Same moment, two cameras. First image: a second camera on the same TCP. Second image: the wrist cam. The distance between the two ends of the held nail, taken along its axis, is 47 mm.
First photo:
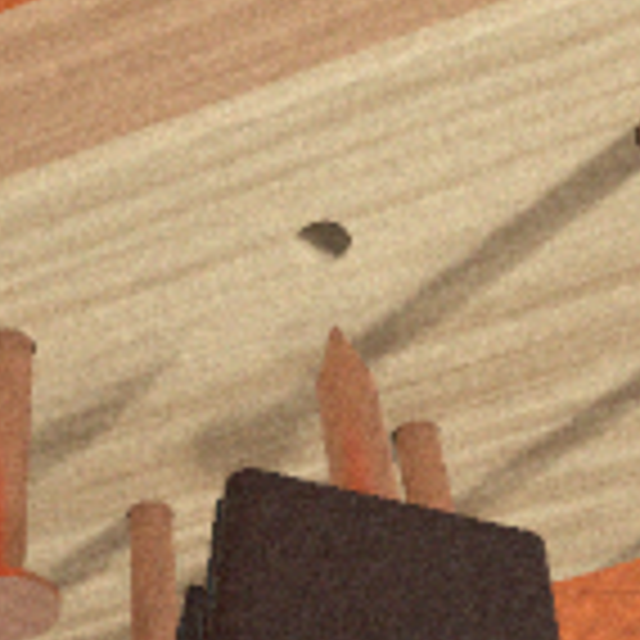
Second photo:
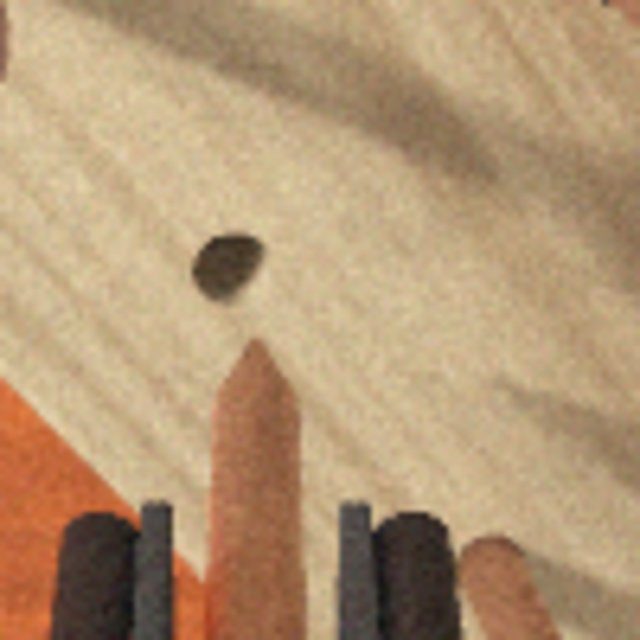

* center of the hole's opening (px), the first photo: [321, 243]
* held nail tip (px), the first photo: [334, 328]
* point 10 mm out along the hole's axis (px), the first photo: [334, 317]
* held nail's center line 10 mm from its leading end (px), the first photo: [348, 401]
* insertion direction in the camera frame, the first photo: [-0.13, -0.76, 0.63]
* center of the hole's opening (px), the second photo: [233, 269]
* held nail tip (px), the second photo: [255, 342]
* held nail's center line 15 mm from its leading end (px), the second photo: [255, 469]
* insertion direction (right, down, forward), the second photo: [-0.14, -0.47, 0.87]
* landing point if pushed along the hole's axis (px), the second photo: [233, 270]
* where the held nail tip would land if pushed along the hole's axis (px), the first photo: [320, 243]
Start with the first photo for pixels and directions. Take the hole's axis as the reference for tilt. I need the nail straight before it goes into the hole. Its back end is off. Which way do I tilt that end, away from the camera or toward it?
Away from the camera.
